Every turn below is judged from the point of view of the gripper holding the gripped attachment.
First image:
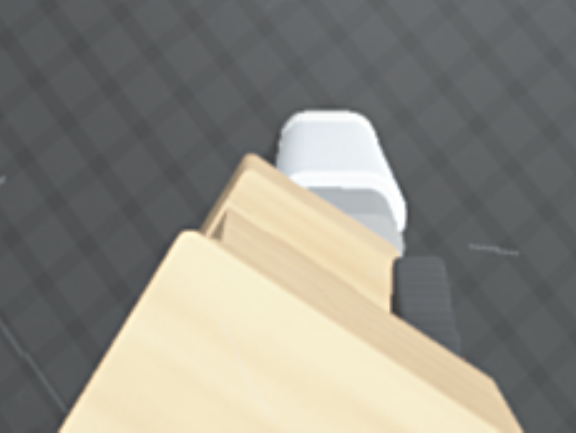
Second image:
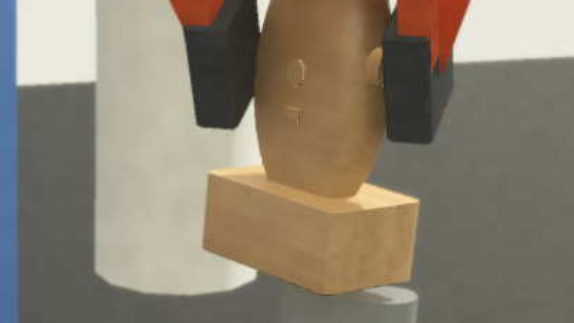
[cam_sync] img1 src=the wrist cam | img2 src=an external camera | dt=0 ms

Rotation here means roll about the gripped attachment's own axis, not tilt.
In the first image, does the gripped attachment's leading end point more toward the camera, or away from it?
away

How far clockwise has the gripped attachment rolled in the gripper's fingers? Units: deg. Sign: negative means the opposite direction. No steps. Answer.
+32
